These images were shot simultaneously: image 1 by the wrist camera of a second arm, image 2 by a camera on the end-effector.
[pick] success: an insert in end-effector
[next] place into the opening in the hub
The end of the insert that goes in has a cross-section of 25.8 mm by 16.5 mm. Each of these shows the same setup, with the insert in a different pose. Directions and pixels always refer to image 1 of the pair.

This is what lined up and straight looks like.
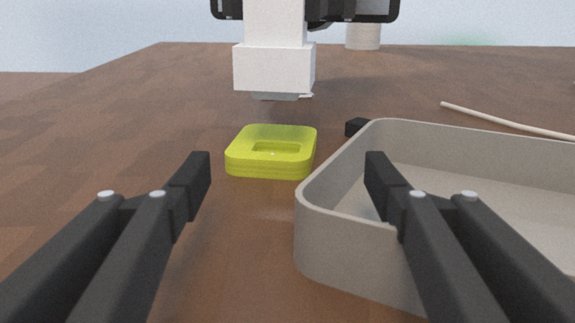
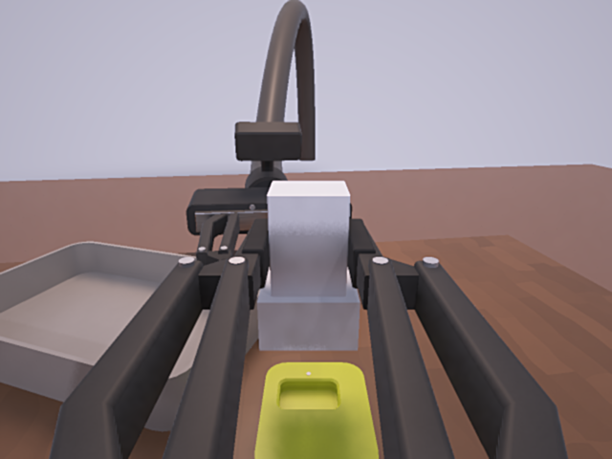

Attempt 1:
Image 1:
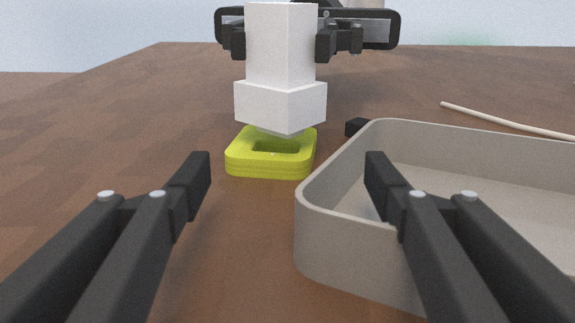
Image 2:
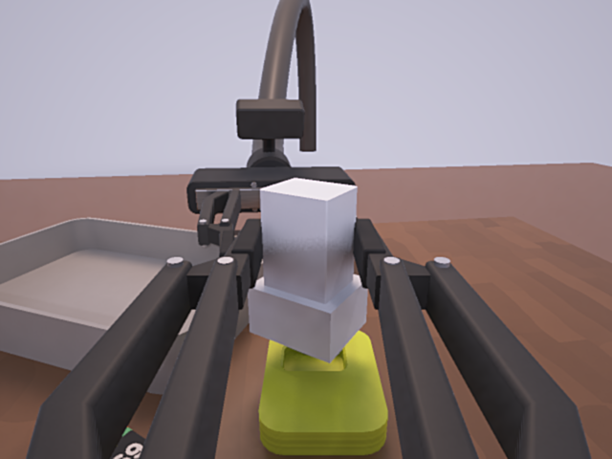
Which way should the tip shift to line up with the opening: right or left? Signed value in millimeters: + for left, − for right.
2.1

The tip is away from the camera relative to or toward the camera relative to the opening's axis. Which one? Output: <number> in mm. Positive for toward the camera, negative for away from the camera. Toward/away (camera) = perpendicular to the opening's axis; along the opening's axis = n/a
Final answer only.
-0.1

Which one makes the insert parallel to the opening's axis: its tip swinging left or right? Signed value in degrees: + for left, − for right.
0

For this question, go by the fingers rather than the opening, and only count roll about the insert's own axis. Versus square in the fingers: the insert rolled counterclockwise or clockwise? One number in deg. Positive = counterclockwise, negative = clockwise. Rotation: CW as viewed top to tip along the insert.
-32

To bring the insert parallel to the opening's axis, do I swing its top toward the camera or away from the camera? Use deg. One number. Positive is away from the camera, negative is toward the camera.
0

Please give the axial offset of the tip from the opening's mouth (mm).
9.2 mm

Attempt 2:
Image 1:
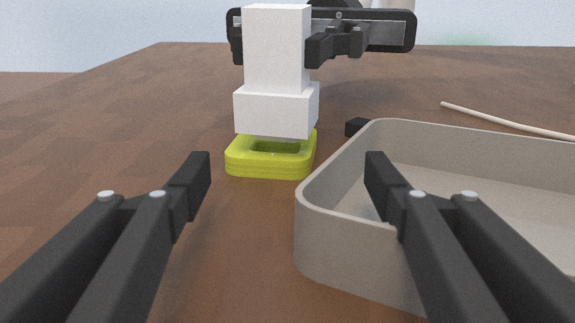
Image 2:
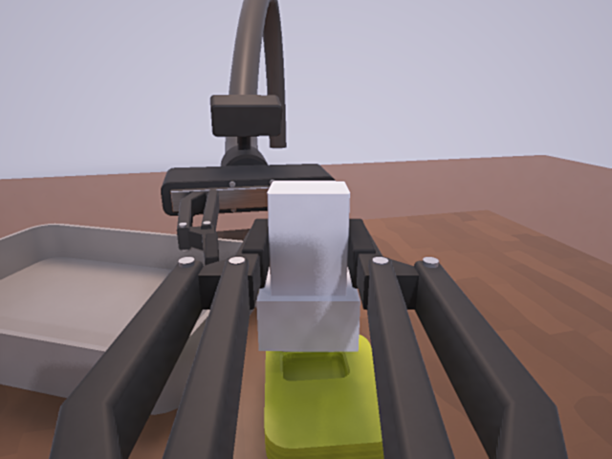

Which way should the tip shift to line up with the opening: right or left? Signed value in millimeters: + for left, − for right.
1.3

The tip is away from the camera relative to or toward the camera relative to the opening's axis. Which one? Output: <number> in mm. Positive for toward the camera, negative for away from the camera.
5.0

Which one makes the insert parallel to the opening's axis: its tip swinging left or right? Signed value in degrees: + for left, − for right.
1

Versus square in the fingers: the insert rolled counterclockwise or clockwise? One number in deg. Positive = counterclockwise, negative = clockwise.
0

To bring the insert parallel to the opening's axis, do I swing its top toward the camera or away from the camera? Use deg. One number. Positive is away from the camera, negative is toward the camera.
3

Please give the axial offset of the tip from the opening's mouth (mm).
8.0 mm
